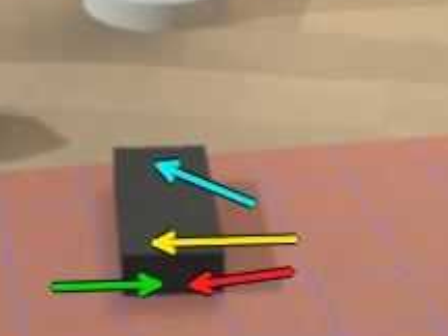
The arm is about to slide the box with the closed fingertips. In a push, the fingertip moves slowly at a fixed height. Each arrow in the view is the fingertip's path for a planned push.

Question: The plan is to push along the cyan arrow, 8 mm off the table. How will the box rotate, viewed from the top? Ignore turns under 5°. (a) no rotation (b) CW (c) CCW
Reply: c
